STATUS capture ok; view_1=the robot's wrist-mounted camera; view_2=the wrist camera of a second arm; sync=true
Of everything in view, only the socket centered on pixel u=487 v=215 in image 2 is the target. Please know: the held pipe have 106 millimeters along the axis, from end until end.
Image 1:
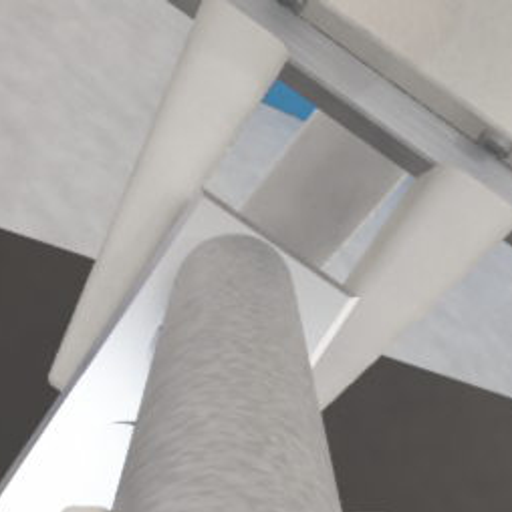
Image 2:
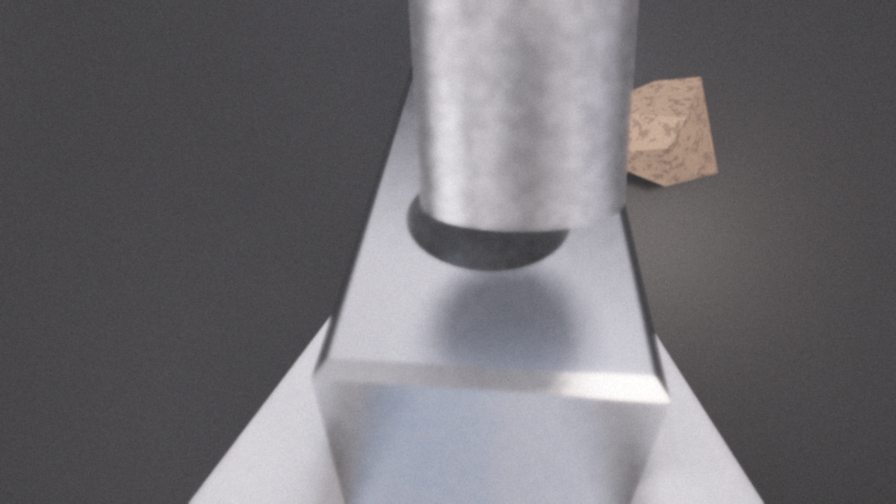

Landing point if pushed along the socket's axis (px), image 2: [514, 274]
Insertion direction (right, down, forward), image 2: [0.01, 0.75, 0.66]
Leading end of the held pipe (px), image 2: [520, 199]
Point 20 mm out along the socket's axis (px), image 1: [228, 350]
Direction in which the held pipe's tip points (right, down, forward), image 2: [0.04, 0.94, 0.35]
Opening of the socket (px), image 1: [205, 363]

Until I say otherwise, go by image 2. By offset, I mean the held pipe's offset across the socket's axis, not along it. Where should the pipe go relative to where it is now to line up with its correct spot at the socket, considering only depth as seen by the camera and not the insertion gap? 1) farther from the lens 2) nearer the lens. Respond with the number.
1

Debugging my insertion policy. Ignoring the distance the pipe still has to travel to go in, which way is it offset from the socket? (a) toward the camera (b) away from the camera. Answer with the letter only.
a
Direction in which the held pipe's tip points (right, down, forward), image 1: [0.09, -0.36, 0.93]

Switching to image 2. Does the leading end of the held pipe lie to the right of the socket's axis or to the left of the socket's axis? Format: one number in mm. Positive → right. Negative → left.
+2.6

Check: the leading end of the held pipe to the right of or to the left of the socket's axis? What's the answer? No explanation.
Right

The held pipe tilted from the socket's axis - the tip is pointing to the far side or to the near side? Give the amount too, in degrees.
20° to the near side

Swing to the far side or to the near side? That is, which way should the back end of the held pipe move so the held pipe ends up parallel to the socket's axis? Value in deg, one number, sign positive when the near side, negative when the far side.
+20
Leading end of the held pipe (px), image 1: [232, 294]
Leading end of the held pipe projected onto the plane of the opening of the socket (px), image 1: [223, 302]
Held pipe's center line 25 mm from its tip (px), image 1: [231, 342]

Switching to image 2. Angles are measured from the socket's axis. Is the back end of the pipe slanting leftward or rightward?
It slants leftward.

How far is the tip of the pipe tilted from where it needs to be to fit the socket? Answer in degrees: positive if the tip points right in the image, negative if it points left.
+3°
